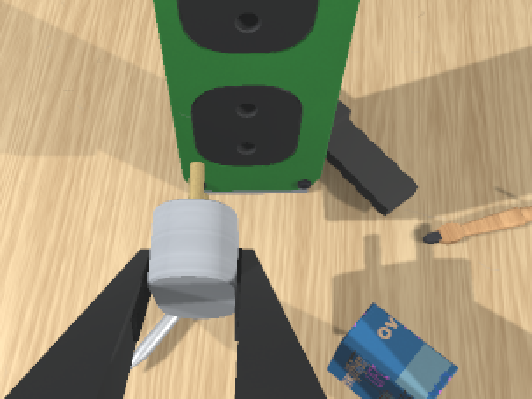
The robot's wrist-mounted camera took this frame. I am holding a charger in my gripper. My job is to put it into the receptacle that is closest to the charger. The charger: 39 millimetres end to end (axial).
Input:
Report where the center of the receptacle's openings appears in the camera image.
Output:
(246,130)
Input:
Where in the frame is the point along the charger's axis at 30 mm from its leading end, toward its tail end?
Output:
(196,271)
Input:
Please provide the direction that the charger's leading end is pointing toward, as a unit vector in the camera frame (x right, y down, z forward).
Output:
[0.01, -0.93, 0.37]
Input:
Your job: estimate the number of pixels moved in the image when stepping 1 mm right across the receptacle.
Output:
3.3
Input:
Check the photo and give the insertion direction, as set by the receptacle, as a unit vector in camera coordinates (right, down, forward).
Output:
[-0.02, -0.91, 0.41]
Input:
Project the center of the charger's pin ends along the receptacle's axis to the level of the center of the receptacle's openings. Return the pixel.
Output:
(200,149)
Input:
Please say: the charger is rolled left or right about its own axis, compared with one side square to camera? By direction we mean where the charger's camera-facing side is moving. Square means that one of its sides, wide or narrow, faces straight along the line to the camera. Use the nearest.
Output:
Left
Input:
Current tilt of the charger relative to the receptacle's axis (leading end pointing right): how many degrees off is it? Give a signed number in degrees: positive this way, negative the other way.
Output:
1
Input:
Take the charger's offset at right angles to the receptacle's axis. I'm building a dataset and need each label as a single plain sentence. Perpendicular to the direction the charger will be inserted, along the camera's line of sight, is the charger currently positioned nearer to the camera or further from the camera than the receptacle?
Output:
It is positioned further from the camera.
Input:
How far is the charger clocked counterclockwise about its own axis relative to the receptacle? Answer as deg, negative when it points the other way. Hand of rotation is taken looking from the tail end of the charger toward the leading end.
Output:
1
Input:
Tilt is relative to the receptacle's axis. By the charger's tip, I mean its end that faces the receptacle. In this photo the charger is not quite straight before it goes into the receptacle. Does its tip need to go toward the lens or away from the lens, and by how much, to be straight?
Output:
Away from the lens, 2°
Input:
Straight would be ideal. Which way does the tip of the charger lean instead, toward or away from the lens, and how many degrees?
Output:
Toward the lens, 2°
